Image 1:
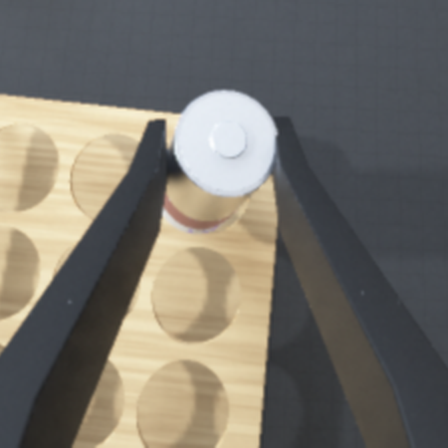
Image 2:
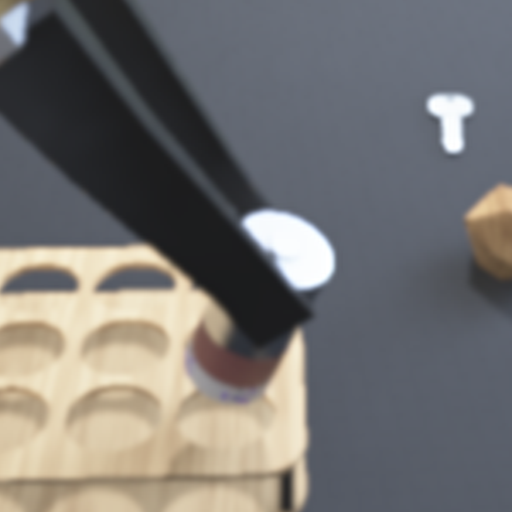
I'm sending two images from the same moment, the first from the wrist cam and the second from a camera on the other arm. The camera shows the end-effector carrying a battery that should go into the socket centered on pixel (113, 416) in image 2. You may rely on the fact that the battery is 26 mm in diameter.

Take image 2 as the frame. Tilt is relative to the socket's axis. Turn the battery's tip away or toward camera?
toward
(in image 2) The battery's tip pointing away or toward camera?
away
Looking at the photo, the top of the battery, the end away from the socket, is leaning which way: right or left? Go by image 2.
right
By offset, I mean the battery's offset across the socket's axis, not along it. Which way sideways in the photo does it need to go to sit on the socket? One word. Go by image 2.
left
